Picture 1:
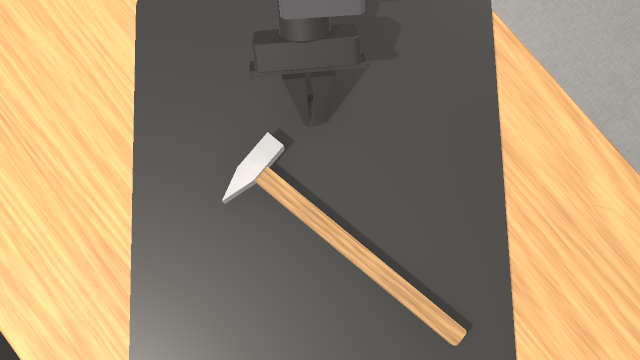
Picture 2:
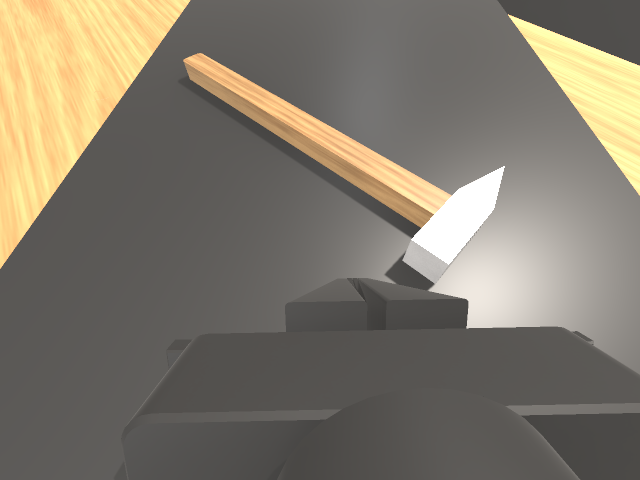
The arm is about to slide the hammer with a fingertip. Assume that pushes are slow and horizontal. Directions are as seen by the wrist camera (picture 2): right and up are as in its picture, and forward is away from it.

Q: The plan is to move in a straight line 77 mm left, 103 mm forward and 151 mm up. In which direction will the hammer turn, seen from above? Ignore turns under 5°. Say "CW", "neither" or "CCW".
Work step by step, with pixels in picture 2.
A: The push goes from (352, 292) to (242, 81).
In picture 2, it goes mostly up.
The center of mass is at (420, 203).
The push's line passes left of the center of mass.
Pushing up, left of the center of mass, turns it clockwise.
Answer: CW

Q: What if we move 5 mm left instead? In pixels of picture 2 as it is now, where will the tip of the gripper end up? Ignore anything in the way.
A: (341, 292)
